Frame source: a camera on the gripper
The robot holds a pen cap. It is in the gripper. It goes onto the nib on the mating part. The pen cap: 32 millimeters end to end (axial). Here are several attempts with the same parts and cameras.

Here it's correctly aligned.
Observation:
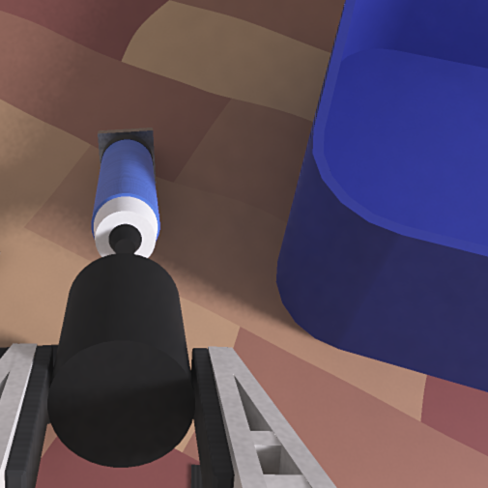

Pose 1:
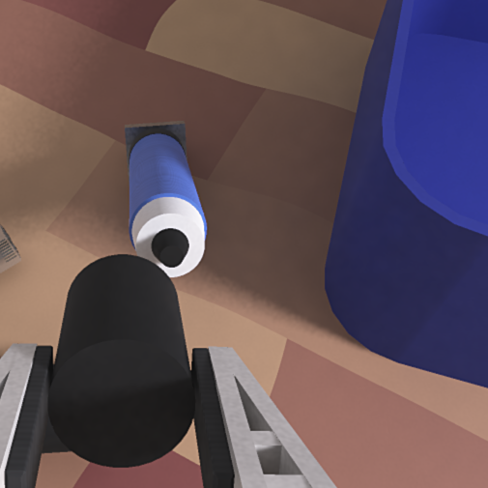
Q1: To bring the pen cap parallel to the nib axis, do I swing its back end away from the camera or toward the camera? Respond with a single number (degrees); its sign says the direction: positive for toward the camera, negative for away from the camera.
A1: -1
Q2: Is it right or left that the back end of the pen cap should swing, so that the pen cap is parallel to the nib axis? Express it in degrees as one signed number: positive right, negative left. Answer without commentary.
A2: -1
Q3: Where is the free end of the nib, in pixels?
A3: (171, 256)

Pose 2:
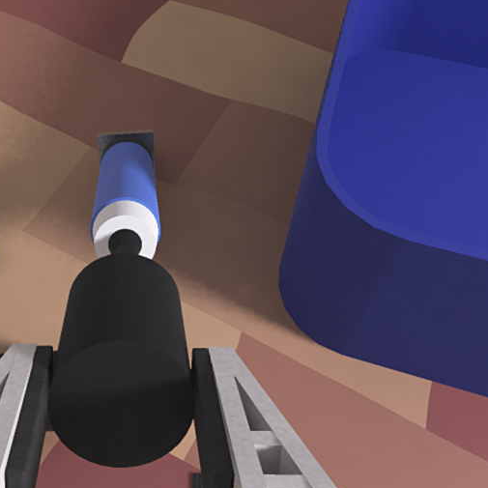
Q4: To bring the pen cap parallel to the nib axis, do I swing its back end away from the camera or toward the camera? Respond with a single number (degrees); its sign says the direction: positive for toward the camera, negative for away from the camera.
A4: 0
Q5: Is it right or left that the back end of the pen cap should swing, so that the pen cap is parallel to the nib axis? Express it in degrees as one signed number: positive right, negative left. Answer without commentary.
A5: 0
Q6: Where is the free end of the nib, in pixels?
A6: (124, 254)

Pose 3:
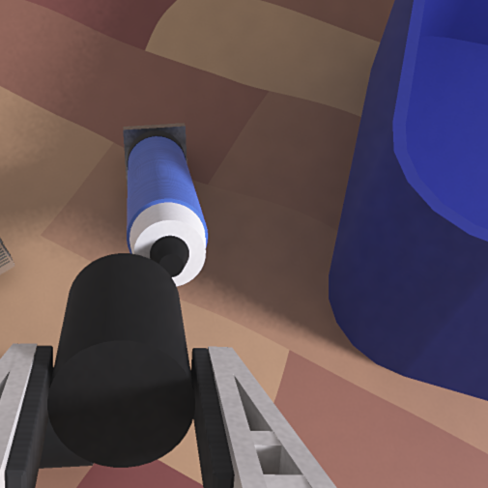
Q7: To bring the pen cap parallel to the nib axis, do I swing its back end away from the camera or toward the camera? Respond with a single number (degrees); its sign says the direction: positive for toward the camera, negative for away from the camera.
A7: 0
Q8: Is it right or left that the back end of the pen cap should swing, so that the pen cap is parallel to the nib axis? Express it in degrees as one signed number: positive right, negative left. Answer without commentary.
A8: 0
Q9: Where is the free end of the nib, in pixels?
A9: (171, 265)

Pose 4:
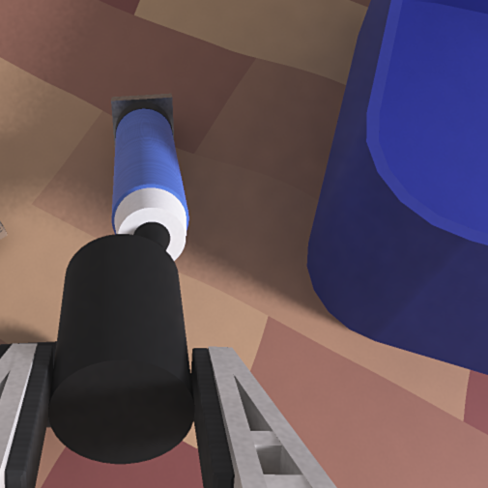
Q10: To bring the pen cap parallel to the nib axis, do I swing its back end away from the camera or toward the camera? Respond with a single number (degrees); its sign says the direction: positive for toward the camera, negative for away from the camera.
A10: 7
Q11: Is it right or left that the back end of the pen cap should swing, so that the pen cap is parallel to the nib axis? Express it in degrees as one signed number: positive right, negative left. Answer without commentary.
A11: 0
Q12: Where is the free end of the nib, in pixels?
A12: (152, 251)

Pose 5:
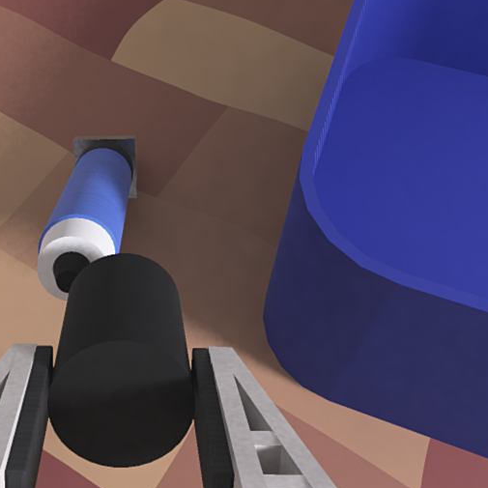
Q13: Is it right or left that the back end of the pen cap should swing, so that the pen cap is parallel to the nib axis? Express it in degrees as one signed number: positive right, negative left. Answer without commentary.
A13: -3
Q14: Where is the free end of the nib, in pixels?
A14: (68, 282)
